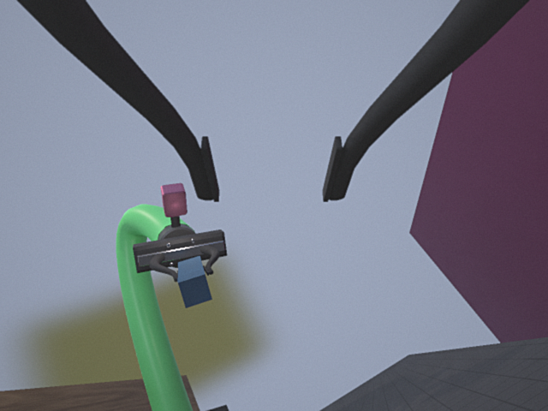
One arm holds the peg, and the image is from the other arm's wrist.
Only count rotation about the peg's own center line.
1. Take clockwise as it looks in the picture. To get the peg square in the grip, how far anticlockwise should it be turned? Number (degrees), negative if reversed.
-8
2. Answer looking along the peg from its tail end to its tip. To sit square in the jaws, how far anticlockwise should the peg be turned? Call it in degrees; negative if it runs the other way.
8
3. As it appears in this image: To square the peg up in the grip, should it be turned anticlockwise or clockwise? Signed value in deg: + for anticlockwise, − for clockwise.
-8
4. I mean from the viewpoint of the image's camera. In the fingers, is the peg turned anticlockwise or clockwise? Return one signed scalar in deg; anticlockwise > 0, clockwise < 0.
8
